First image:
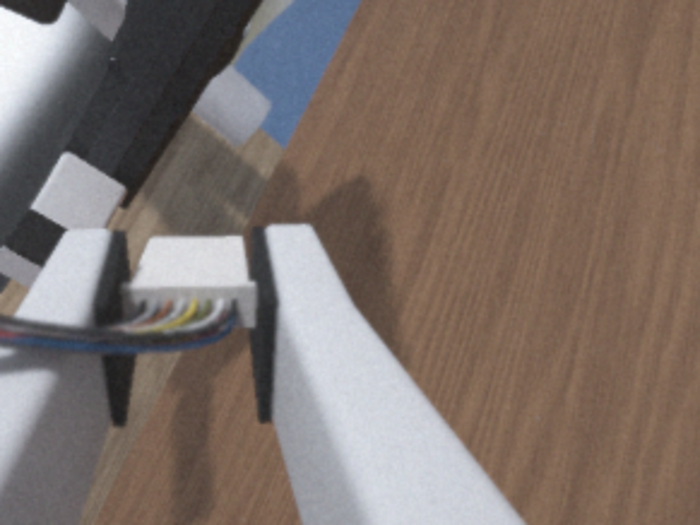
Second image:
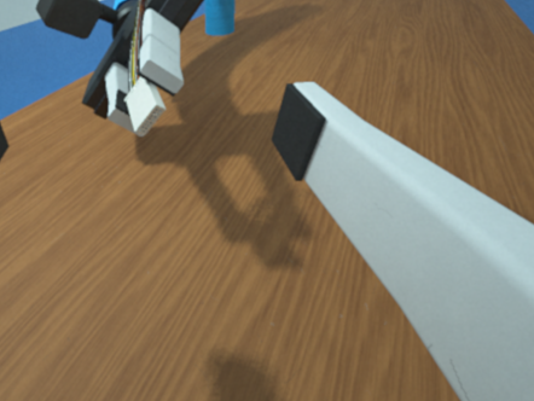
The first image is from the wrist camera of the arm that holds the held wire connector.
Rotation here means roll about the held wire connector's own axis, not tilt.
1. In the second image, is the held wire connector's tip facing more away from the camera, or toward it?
Toward
